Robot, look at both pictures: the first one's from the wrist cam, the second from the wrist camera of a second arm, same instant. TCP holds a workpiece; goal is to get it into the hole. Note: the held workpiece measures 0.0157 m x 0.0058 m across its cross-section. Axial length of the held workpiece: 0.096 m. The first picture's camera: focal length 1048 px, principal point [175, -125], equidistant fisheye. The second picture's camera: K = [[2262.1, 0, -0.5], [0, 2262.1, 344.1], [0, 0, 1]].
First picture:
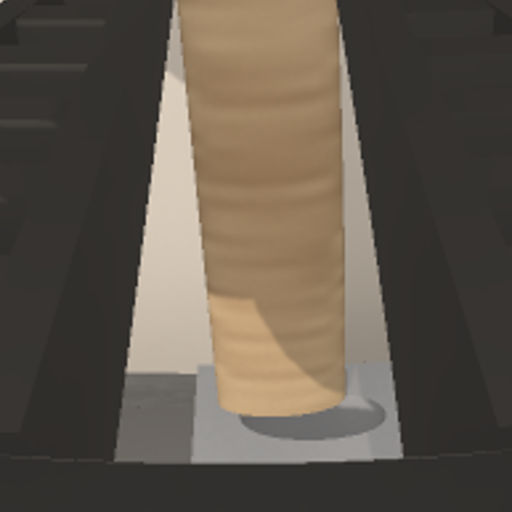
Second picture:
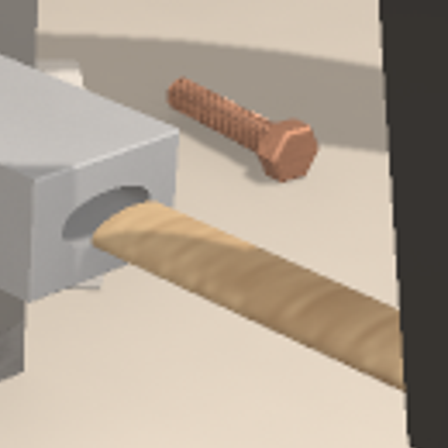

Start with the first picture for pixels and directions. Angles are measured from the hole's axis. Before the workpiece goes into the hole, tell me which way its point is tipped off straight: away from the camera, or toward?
Toward
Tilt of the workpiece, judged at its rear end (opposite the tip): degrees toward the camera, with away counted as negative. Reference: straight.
-1.6°
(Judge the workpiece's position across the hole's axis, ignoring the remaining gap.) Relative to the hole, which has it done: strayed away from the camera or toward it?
away
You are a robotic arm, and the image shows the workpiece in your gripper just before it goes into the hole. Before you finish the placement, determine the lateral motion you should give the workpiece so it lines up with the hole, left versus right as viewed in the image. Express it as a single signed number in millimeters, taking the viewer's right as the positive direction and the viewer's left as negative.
+4.0 mm
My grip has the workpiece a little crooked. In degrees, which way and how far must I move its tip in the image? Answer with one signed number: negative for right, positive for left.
3.3°
